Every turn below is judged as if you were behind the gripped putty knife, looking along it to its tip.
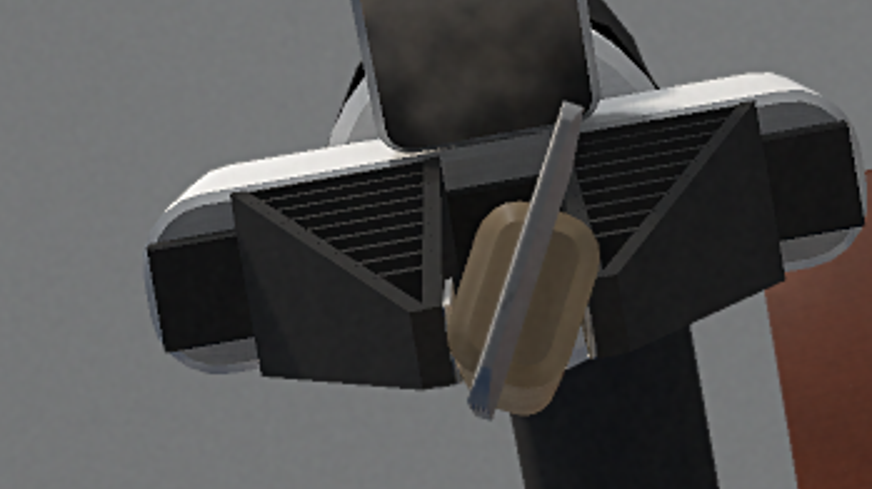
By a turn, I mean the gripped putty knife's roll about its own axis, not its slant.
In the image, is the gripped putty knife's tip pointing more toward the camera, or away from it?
Toward
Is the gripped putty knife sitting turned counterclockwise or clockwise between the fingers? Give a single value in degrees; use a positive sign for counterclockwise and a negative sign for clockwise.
+28
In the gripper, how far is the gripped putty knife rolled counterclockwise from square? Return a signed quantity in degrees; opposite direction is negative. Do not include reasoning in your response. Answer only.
+28
